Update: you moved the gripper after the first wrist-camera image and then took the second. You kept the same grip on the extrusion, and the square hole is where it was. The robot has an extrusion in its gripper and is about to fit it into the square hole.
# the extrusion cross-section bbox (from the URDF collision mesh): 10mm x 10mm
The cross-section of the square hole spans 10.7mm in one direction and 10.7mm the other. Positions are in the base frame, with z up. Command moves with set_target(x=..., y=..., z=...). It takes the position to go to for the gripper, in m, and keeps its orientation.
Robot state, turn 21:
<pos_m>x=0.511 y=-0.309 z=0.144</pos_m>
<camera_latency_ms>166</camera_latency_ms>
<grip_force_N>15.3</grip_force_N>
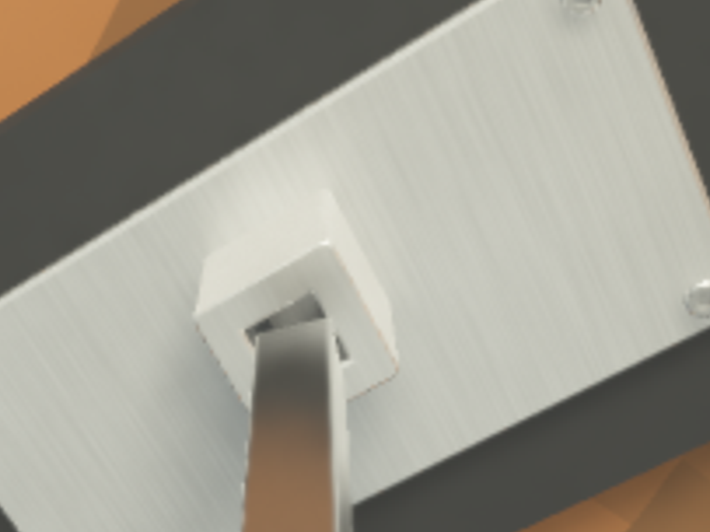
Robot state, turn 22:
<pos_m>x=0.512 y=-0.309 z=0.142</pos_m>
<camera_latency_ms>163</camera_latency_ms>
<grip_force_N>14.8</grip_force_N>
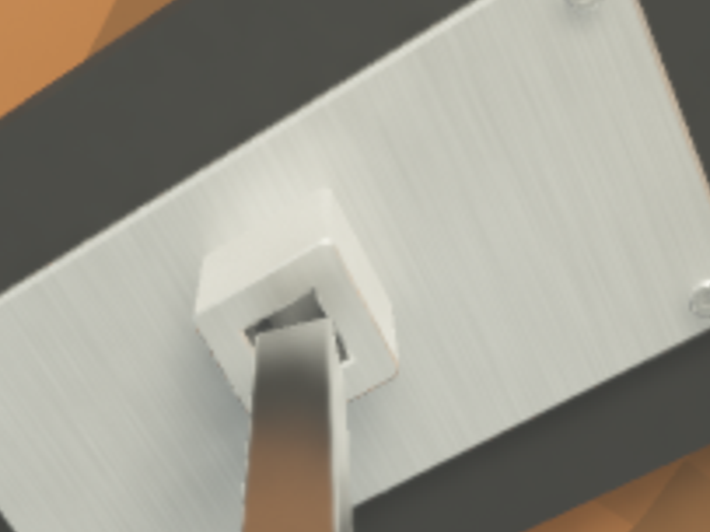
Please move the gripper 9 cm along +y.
set_target(x=0.512, y=-0.219, z=0.142)
